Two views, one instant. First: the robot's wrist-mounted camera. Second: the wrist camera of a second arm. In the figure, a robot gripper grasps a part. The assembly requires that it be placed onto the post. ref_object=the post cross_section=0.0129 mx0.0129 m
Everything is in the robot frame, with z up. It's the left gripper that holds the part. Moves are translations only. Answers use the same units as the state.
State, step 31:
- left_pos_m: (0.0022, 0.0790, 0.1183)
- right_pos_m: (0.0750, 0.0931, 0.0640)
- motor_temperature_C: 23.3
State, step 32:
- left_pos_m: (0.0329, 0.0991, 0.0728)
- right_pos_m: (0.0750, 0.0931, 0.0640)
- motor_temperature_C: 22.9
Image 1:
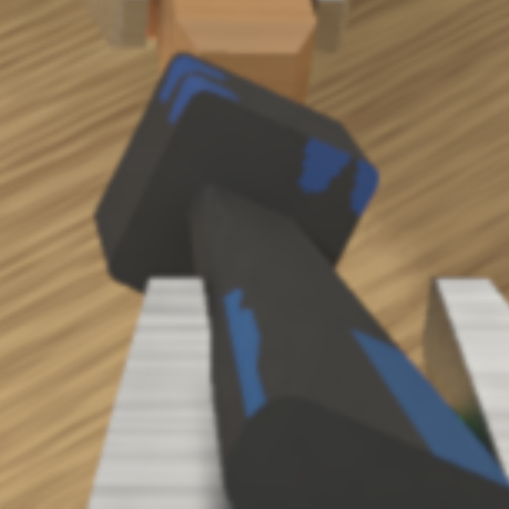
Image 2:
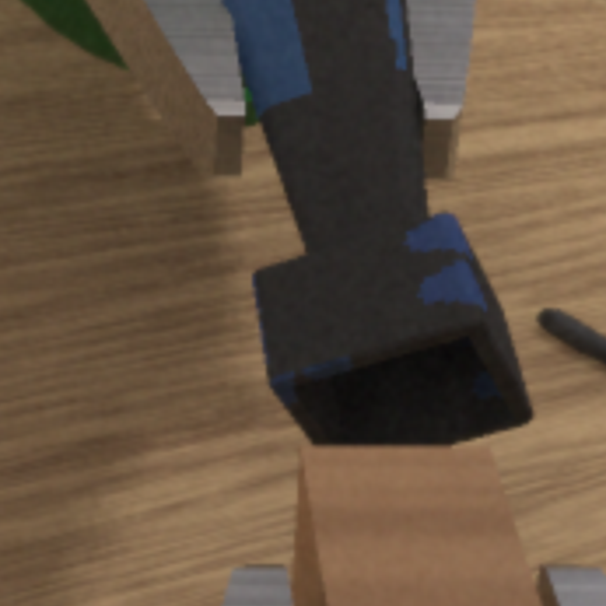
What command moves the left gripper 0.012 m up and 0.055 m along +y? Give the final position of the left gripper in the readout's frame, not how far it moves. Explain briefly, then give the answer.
Now at (0.0329, 0.0991, 0.0728)
Move by (0.0000, 0.0550, 0.0120)
x: 0.0329 + 0.0000 = 0.0329
y: 0.0991 + 0.0550 = 0.1541
z: 0.0728 + 0.0120 = 0.0848
So: (0.0329, 0.1541, 0.0848)
